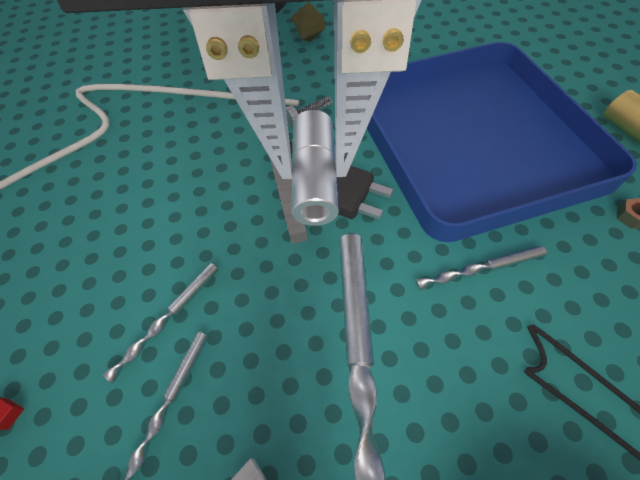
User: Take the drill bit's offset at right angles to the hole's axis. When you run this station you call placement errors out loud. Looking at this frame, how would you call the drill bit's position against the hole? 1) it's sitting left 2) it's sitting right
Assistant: 2
